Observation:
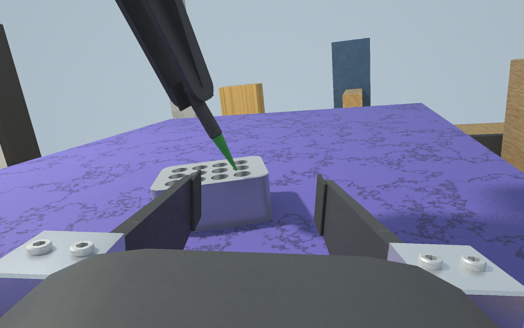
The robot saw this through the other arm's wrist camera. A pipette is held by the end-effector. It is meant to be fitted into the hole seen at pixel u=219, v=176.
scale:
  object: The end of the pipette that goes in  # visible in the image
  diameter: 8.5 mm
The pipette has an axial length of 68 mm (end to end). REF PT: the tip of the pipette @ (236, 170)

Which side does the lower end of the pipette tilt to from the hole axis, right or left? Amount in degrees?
22.1° right

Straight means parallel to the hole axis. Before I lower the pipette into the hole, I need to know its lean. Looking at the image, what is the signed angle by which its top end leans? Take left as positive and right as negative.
22.1°

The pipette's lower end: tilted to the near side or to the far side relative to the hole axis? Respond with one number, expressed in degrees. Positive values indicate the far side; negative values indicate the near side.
-3.4

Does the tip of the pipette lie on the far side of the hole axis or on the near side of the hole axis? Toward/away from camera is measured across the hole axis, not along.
Near side

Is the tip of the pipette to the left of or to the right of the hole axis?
Right

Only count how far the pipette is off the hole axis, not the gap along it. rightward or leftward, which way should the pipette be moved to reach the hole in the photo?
leftward

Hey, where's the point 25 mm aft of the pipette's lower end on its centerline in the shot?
(219, 140)

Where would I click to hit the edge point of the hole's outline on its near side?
(219, 179)

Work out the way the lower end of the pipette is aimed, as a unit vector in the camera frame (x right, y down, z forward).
[0.47, 0.85, 0.23]

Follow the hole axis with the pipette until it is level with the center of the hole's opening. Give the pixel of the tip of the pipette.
(237, 178)

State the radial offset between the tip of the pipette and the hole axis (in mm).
15

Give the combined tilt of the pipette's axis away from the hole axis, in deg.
22.4
